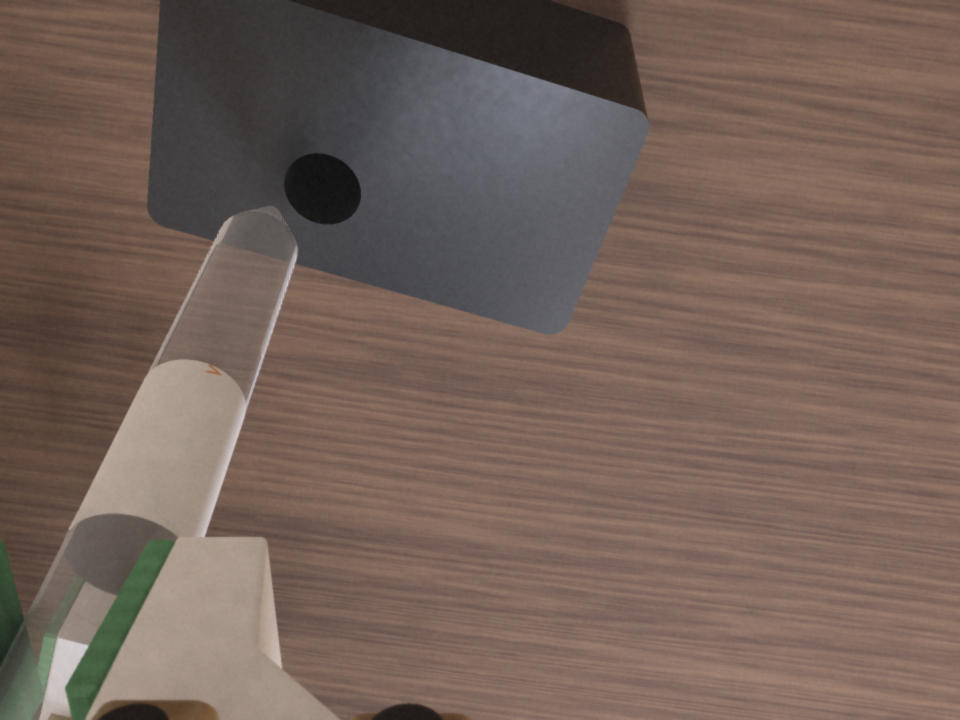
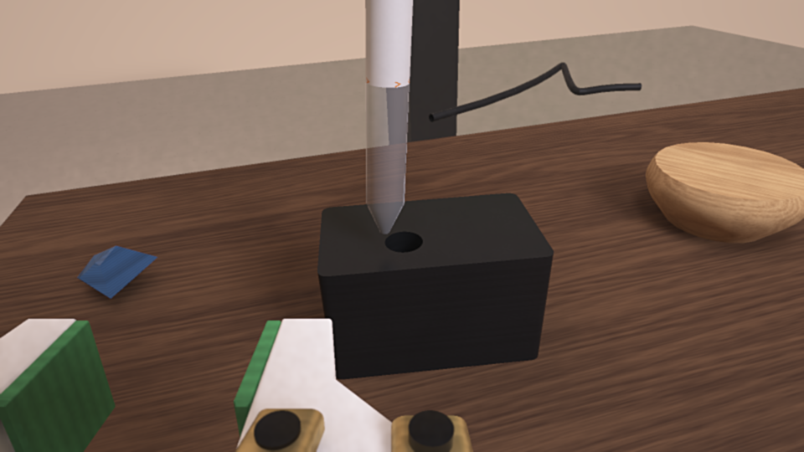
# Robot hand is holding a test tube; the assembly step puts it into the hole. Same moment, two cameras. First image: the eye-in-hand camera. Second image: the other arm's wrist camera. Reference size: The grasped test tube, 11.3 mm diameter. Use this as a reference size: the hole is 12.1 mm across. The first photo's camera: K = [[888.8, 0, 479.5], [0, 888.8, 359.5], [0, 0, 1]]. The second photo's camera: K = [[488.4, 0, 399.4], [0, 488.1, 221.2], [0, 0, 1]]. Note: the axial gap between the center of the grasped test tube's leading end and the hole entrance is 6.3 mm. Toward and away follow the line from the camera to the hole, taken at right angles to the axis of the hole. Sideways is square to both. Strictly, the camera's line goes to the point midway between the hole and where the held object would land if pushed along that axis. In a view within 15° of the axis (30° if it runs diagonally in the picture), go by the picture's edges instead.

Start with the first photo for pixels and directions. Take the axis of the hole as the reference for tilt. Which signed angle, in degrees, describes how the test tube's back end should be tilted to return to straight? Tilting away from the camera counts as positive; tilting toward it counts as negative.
+2.3°
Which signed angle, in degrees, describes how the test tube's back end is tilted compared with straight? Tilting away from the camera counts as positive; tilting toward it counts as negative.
-2.3°
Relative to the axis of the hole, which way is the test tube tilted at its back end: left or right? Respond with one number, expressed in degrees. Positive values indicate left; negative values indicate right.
-3.6
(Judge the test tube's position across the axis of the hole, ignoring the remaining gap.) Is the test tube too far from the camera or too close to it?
Too far from the camera, by 4.6 mm.
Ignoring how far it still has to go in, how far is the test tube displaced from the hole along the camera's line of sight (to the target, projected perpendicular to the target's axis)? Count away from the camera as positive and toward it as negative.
+4.6 mm
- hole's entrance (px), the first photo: (322, 189)
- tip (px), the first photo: (271, 214)
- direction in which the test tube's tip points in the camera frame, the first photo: [0.00, -0.59, 0.81]
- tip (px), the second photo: (384, 231)
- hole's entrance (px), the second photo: (403, 241)
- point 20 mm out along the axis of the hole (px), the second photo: (401, 185)
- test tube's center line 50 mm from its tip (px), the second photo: (387, 62)
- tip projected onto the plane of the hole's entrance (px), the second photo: (385, 248)
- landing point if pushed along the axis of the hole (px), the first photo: (281, 196)
